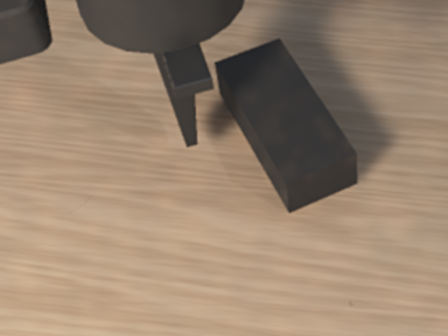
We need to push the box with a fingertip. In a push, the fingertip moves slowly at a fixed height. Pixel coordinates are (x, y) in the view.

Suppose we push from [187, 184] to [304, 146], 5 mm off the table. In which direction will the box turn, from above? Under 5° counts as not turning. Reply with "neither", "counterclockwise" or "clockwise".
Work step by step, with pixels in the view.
In the view, it goes mostly right.
The center of mass is at [284, 121]. Projected to the push's height, it's at [284, 129].
The push's line passes below the center of mass.
Pushing right, below the center of mass, turns it counterclockwise.
Answer: counterclockwise
